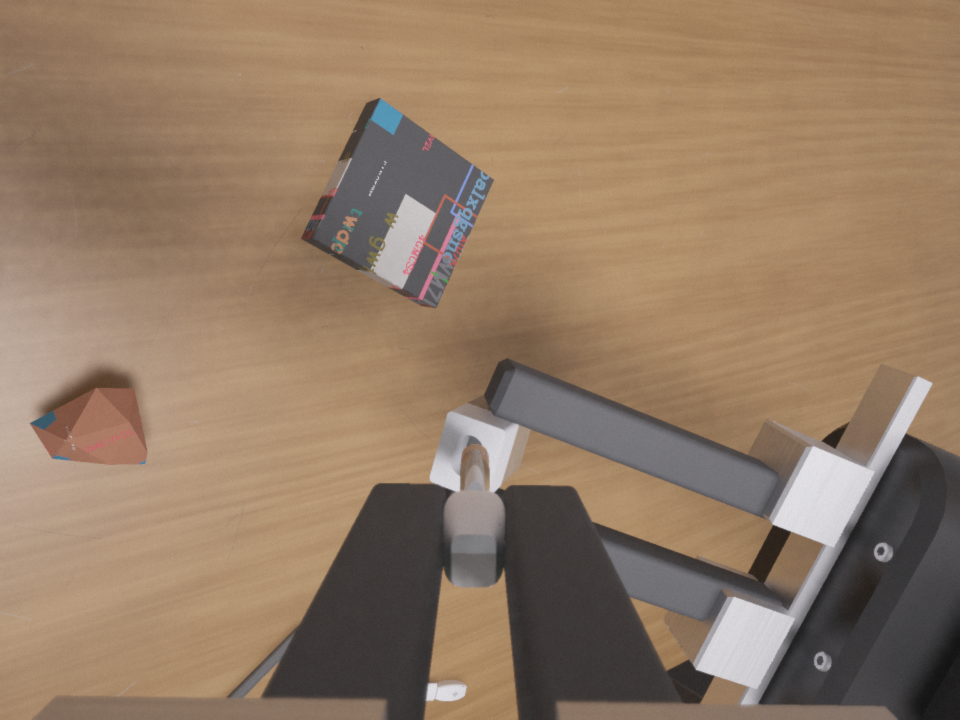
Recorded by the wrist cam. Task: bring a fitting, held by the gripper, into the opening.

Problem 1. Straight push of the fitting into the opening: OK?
Not yet. Tilt the fitting's back end 17.1 deg left, pivoting on its tip. Twist it 15.6 deg clockwise, as seen from its back end. Move the fitting 5.2 mm left and 0.8 mm down in the image. Then guide it straight in.
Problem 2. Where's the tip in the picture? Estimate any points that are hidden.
(475,464)
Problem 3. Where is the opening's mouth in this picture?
(467,456)
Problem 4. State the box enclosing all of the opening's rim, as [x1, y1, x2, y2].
[451, 435, 483, 477]
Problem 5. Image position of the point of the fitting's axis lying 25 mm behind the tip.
(474,492)
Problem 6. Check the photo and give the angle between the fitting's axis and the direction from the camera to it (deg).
12.9
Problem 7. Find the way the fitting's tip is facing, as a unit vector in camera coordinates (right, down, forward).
[0.00, -0.09, 1.00]
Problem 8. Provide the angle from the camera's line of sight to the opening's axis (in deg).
22.2
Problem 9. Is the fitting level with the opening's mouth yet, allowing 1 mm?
no
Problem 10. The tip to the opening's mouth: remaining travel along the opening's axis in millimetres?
10.1 mm
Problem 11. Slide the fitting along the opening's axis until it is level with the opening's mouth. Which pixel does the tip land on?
(487,454)
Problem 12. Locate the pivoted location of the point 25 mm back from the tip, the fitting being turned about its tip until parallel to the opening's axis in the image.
(438,492)
